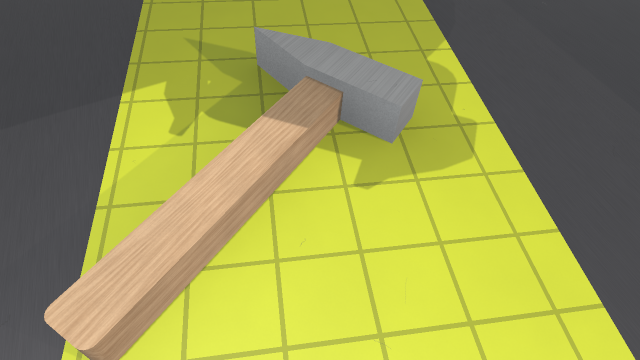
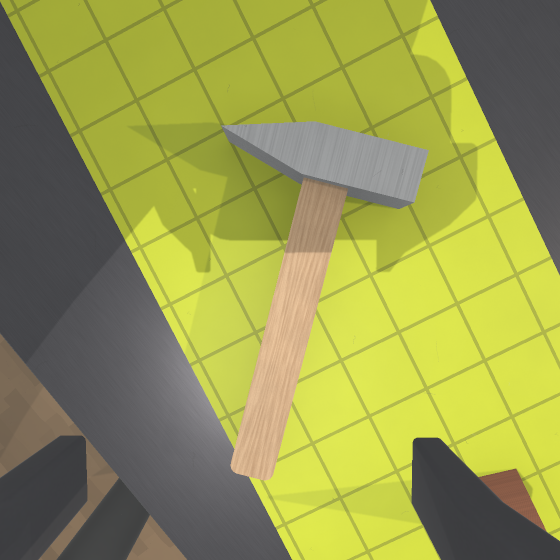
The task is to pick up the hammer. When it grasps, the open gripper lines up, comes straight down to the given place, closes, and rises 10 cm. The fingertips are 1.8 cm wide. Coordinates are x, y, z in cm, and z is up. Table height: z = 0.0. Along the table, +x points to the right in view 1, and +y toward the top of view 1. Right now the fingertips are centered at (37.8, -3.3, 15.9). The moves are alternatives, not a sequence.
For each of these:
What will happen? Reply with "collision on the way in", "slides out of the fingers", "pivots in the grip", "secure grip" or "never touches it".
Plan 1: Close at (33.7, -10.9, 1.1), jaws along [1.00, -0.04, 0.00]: slides out of the fingers
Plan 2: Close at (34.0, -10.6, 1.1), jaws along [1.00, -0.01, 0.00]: slides out of the fingers
